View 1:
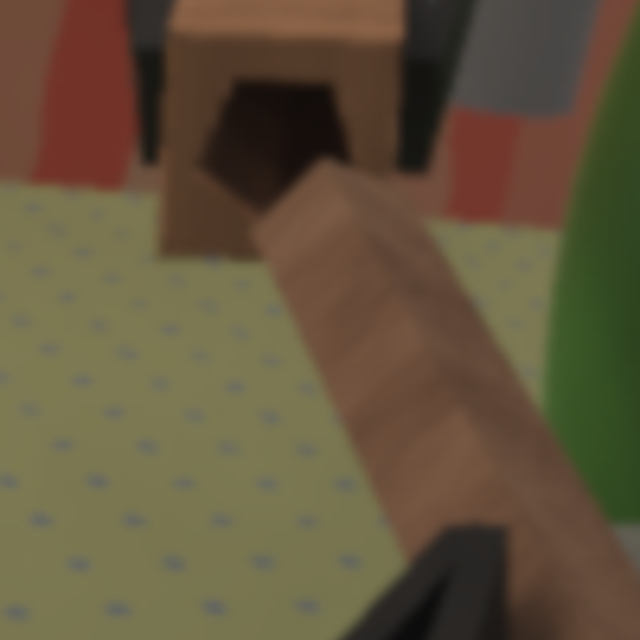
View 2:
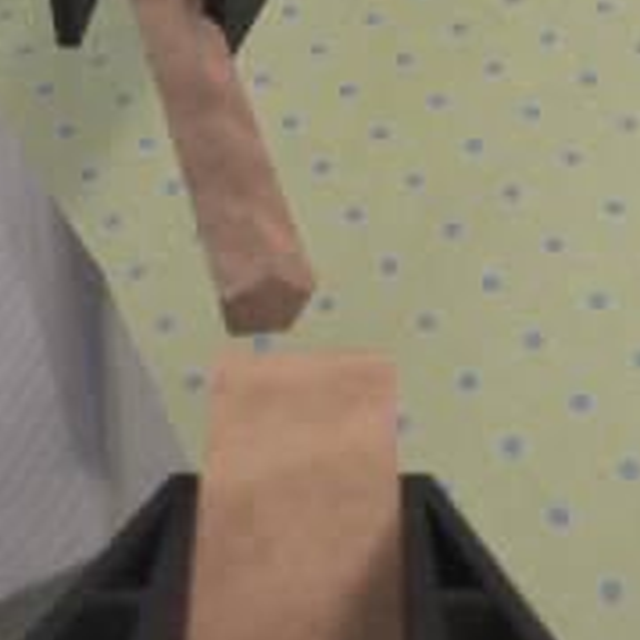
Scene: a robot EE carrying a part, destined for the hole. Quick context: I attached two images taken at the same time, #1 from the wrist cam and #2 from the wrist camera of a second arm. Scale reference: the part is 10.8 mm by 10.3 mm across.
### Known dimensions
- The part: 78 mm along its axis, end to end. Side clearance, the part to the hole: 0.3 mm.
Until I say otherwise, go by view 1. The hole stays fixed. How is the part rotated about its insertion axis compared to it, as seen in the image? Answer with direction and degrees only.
clockwise 25.1 degrees
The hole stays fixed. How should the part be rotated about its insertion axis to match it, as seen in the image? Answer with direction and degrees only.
counterclockwise 25.1 degrees
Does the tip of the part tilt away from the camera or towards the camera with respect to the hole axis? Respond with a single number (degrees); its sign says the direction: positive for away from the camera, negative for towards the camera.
-5.9
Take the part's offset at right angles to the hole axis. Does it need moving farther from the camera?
No.
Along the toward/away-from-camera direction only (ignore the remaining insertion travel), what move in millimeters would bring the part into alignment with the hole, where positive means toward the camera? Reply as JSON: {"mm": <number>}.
{"mm": 1.2}
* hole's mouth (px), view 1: (279, 148)
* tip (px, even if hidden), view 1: (328, 227)
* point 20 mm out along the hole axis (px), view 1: (262, 249)
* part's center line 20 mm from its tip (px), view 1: (409, 378)
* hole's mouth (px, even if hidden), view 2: (304, 400)
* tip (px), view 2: (267, 307)
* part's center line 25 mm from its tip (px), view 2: (216, 153)
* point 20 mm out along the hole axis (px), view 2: (307, 235)
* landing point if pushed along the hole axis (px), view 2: (262, 408)
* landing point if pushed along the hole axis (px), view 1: (334, 169)
